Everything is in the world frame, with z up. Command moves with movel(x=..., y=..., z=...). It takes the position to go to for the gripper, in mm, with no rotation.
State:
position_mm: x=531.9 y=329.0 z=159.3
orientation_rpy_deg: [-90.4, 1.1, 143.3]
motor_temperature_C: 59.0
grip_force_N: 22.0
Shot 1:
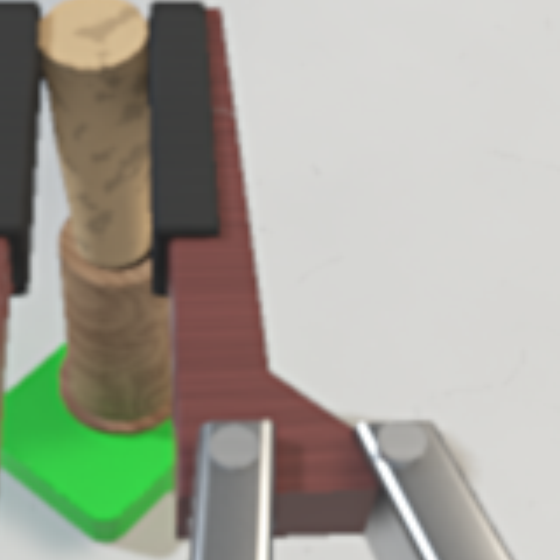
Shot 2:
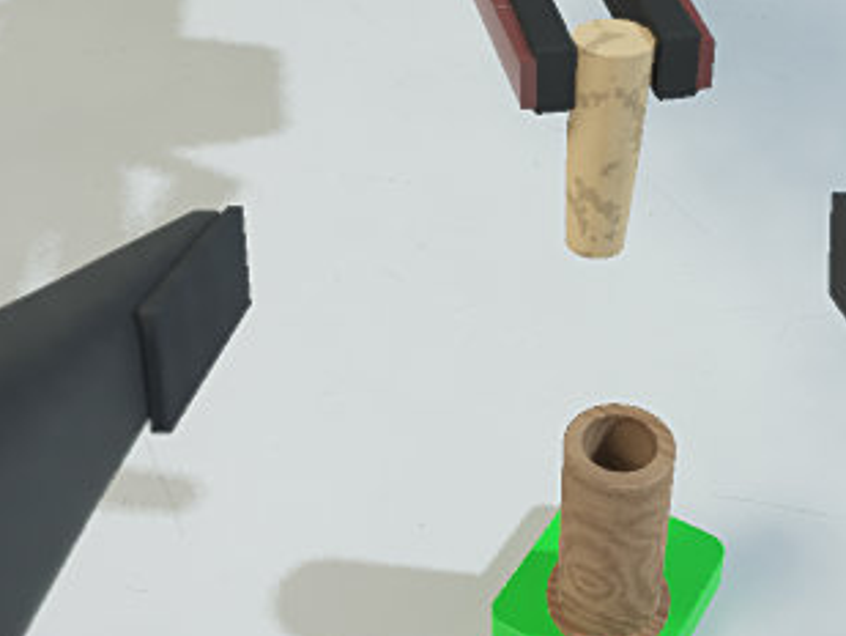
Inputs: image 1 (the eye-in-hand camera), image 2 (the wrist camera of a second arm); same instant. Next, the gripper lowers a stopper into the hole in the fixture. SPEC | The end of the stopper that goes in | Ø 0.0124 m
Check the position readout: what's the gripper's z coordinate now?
159.3

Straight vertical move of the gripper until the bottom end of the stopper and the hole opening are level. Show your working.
Now at x=531.9 y=329.0 z=159.3
Move by x=0.0 y=0.0 z=-27.2
x: 531.9 + 0.0 = 531.9
y: 329.0 + 0.0 = 329.0
z: 159.3 - 27.2 = 132.1
Final answer: movel(x=531.9, y=329.0, z=132.1)
